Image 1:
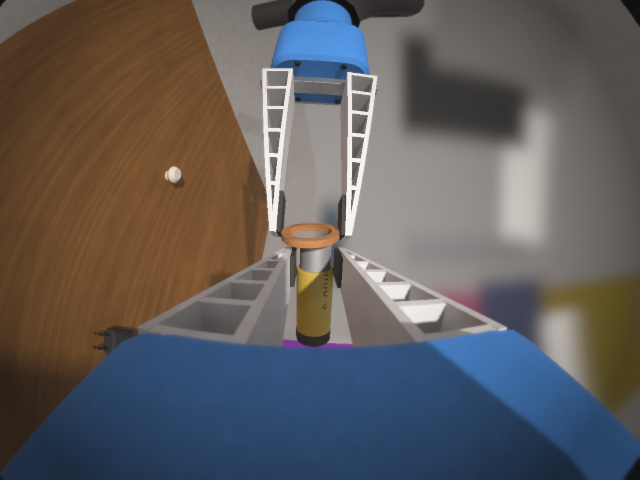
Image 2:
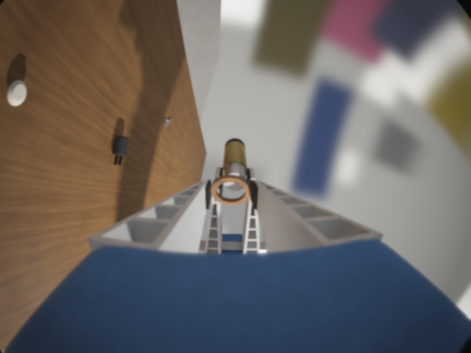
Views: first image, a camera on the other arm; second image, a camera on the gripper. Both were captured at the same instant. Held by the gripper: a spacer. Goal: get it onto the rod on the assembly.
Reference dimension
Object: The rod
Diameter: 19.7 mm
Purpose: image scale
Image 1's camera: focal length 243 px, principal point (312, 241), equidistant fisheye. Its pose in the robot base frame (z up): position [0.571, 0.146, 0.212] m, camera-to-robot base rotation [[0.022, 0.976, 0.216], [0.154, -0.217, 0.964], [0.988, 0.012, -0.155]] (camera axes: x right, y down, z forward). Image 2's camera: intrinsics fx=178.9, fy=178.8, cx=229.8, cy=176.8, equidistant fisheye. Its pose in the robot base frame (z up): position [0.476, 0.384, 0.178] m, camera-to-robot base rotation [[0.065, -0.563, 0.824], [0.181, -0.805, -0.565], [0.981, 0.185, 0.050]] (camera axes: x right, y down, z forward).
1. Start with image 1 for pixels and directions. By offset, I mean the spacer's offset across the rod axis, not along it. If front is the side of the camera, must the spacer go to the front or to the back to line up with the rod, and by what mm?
To the back, 5.3 mm.
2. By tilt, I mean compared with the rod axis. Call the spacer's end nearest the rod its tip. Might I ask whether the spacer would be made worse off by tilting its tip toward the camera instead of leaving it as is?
No
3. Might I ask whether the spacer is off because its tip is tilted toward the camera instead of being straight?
No
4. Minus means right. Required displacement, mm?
-3.3 mm
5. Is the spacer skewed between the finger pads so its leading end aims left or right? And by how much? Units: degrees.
Unclear from this view: probably between 1 deg left and 31 deg right. I'd look again from closer, or from another side.
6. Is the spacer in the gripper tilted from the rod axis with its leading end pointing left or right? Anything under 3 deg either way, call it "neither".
neither
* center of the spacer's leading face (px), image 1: (310, 237)
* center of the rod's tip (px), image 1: (315, 241)
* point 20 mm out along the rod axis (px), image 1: (316, 209)
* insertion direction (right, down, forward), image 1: [-0.02, 0.97, 0.22]
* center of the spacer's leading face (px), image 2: (231, 189)
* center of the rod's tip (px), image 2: (235, 182)
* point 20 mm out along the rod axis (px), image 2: (235, 197)
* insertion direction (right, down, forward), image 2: [0.02, -0.57, 0.82]
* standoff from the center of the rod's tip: 3.3 mm
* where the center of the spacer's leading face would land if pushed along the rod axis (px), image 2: (231, 186)
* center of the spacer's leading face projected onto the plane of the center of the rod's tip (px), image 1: (310, 243)
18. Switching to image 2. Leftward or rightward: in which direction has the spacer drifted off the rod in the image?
Leftward
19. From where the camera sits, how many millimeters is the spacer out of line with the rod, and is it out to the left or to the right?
3.5 mm, to the left
